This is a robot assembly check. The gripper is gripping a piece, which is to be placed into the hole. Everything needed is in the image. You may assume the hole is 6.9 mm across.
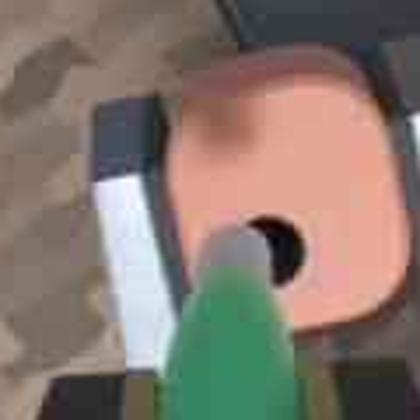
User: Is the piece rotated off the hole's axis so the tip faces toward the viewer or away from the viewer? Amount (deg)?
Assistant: 0°

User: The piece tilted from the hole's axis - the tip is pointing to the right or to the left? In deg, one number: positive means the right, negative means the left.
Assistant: +2

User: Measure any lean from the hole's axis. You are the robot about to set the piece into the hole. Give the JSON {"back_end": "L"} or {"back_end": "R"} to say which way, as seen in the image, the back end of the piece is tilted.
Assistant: {"back_end": "L"}

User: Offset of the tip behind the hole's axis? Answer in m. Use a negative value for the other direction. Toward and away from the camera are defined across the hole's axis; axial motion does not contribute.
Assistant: -0.0059

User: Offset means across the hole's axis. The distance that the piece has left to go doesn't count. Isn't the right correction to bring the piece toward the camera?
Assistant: No

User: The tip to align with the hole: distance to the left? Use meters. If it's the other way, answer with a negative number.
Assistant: -0.0031

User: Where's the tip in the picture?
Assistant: (234, 257)

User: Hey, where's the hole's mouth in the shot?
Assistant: (267, 252)

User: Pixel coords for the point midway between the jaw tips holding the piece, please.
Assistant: (228, 388)

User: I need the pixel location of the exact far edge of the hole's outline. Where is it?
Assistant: (270, 286)

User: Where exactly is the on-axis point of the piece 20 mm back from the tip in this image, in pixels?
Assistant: (231, 348)

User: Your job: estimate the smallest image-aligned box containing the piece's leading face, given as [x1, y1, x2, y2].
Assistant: [198, 221, 270, 292]

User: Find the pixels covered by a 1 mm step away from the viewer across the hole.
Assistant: 9.9

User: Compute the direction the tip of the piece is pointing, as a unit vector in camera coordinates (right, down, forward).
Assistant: [0.03, -0.13, 0.99]

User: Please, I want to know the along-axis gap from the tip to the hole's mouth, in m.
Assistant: 0.0177

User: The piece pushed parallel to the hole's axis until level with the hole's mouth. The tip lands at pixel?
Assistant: (231, 196)
